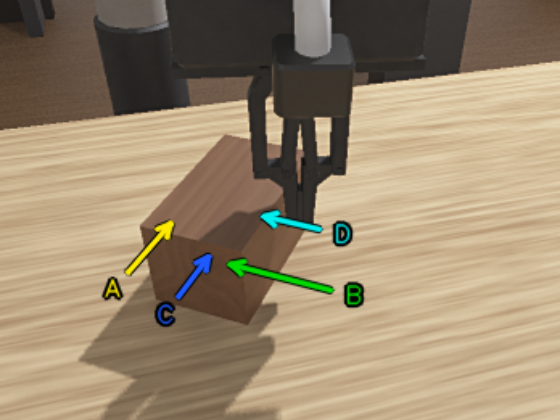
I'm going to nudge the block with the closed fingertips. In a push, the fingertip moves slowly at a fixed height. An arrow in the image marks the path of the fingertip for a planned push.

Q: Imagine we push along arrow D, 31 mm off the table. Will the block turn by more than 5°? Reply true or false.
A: true
